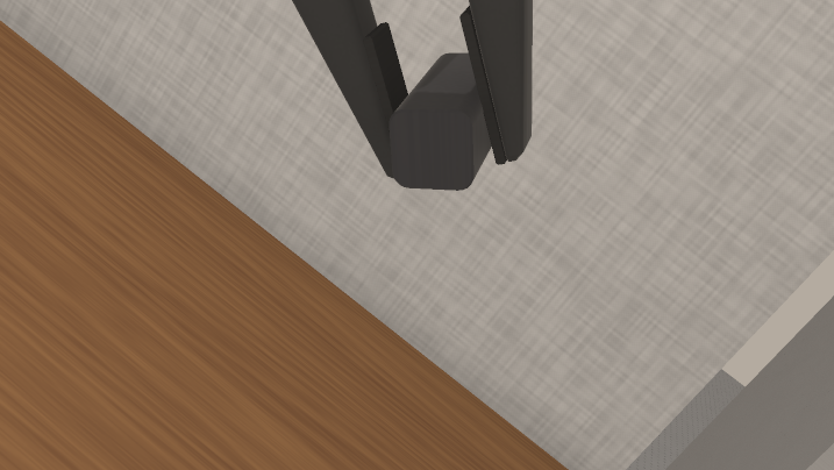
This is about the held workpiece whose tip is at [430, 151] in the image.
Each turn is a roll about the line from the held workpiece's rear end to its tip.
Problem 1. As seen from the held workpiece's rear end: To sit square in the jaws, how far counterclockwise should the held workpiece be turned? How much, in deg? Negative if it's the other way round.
-13

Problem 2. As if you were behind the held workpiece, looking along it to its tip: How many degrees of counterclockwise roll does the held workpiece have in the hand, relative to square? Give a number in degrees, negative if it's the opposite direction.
13

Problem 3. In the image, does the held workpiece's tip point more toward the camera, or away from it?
Toward

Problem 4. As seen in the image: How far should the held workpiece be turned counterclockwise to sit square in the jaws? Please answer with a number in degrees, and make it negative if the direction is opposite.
13
